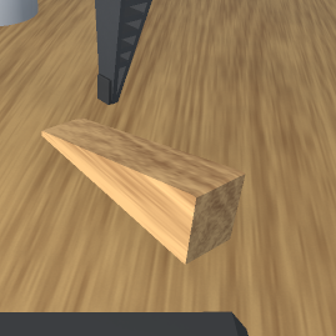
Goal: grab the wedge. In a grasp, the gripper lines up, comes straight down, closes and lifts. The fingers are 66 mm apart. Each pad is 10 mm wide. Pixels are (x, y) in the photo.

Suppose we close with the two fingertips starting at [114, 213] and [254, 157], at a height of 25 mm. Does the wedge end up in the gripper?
Yes.
